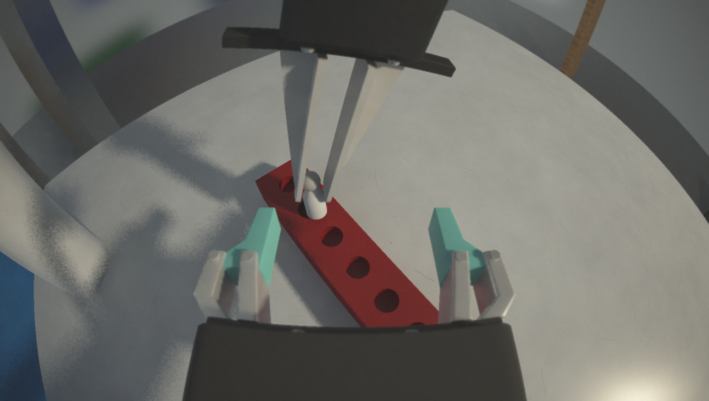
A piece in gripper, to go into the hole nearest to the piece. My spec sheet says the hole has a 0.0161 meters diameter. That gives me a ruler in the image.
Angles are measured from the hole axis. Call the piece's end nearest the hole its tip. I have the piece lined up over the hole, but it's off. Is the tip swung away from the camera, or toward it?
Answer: Toward the camera.
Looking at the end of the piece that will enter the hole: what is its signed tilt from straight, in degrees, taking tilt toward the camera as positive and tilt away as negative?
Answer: 6°
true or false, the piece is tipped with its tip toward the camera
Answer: true
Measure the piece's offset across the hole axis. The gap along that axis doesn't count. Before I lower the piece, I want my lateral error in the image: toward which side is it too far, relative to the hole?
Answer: The right.
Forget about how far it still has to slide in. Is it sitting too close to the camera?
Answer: Yes
